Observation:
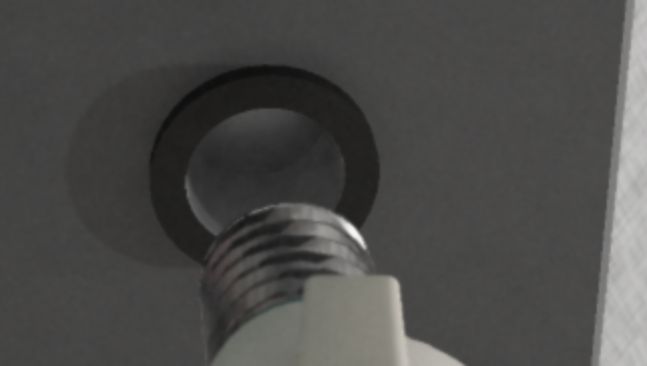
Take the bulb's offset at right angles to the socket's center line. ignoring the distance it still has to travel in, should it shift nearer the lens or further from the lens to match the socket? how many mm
further from the lens, 4.1 mm

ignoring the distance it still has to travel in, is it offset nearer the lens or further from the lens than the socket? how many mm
nearer the lens, 4.1 mm
